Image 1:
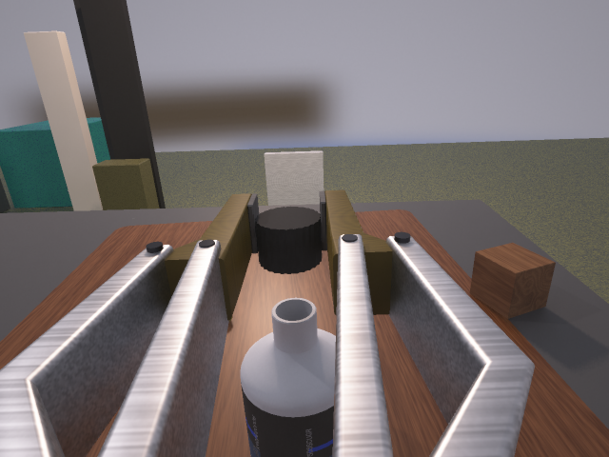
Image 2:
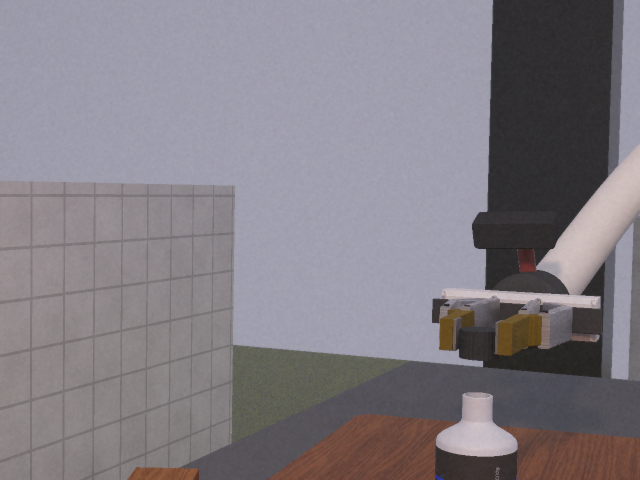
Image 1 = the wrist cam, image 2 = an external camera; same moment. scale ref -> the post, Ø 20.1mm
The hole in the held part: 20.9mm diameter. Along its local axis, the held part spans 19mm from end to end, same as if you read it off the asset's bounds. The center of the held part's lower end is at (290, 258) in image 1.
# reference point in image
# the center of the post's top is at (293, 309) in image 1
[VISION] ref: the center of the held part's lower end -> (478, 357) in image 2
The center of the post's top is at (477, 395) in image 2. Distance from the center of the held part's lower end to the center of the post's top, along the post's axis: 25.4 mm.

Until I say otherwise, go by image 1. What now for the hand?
It's lined up and straight, so push it straight on.
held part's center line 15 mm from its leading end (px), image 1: (288, 225)
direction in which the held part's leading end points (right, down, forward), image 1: [0.03, 0.93, 0.37]
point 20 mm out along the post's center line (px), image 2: (478, 365)
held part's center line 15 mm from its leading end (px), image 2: (479, 335)
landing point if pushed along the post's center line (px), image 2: (477, 395)
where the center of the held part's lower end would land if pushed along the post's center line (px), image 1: (293, 309)
